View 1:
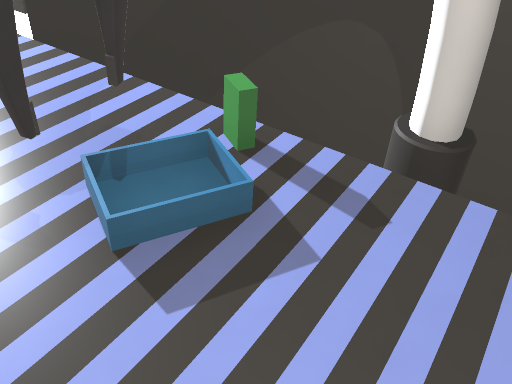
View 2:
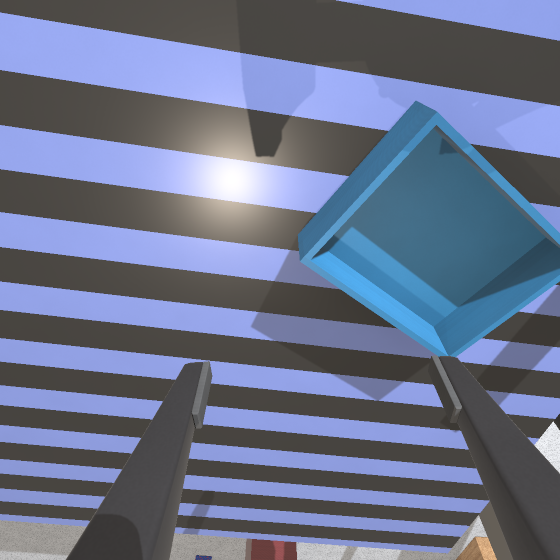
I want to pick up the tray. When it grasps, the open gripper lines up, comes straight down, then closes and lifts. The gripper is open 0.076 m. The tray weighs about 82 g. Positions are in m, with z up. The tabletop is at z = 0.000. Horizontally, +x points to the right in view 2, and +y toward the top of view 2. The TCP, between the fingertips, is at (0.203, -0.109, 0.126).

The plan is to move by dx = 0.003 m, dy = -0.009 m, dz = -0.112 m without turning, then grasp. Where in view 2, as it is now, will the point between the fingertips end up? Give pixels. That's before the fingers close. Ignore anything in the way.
(308, 243)

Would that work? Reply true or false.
true
